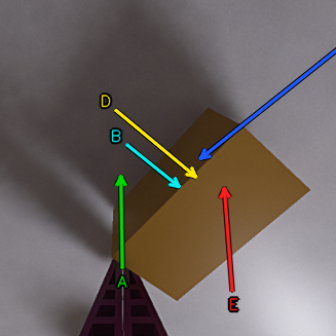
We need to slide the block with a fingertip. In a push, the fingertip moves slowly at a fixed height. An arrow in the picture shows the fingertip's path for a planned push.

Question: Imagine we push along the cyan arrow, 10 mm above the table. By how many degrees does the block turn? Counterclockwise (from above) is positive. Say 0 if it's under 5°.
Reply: 0
